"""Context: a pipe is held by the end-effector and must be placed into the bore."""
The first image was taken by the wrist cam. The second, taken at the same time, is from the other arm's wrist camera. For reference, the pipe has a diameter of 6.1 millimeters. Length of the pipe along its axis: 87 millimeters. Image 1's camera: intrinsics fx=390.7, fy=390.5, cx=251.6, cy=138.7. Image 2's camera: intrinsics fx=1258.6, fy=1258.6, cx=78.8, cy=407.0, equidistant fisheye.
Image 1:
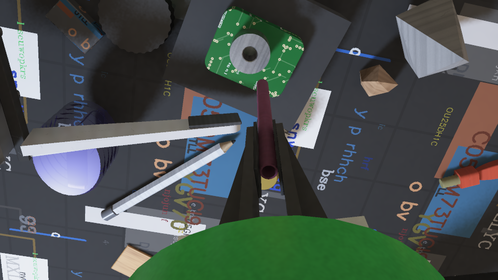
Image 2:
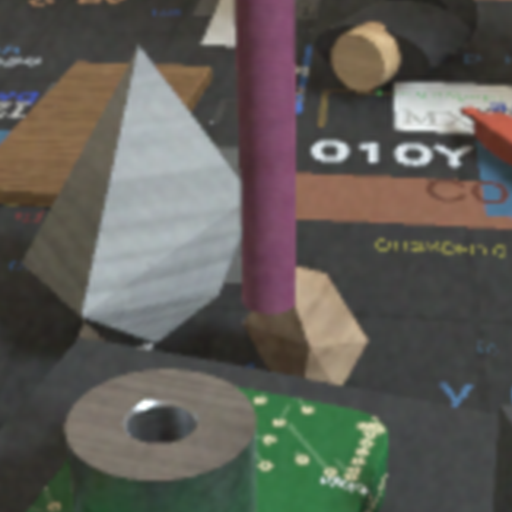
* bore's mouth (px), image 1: x=249, y=54
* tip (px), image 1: x=262, y=84
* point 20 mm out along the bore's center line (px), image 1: x=249, y=64
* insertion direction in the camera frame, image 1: [0.00, -0.45, 0.89]
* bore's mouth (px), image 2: x=160, y=421
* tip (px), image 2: x=269, y=300
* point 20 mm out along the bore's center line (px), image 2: x=151, y=266
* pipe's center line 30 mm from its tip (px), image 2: x=265, y=48
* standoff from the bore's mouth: 11.3 mm
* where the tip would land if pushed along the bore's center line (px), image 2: x=269, y=383
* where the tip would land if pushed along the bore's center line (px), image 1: x=261, y=78

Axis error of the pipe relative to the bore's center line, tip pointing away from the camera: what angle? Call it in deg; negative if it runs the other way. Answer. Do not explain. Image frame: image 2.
0

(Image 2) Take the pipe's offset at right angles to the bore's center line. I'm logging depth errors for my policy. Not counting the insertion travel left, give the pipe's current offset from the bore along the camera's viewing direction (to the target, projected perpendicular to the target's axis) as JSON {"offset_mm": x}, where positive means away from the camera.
{"offset_mm": 7.3}

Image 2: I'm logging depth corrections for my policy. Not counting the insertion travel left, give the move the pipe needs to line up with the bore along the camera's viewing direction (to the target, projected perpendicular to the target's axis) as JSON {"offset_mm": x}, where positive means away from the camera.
{"offset_mm": -7.3}

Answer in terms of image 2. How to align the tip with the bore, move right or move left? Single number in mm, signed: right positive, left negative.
-12.8

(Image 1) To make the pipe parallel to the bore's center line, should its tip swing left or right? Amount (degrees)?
0 degrees
